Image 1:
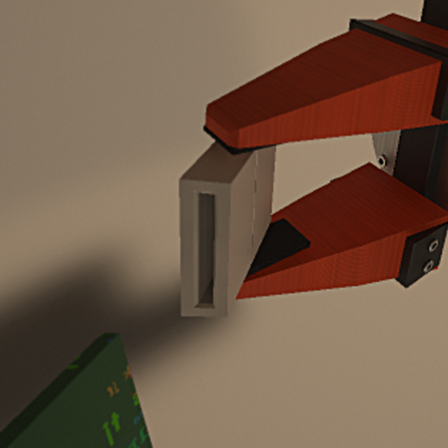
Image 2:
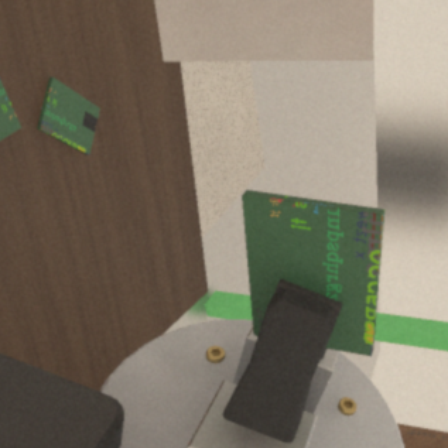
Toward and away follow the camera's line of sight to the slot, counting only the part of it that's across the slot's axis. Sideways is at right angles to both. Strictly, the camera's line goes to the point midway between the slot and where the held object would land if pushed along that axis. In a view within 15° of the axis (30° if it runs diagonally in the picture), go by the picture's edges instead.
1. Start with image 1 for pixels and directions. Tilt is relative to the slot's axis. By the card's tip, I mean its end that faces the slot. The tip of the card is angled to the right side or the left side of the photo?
It is angled to the right side.

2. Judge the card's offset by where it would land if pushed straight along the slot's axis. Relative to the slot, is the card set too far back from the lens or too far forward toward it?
Too far back from the lens, 4.5 mm.

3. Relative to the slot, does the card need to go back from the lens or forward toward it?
Forward toward the lens, 4.5 mm.

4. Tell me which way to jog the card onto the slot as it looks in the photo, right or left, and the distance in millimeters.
Left, 2.5 millimeters

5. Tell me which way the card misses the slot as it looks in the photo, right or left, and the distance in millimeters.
Right, 2.5 millimeters

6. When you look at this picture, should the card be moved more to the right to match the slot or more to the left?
left

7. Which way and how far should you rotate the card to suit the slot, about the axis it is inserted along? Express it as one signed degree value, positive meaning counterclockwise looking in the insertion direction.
-11.6°

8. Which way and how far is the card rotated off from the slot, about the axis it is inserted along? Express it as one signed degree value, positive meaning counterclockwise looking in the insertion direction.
+11.6°

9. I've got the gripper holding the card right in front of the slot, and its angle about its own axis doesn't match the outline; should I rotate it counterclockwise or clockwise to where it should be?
Rotate it 11.6° clockwise.
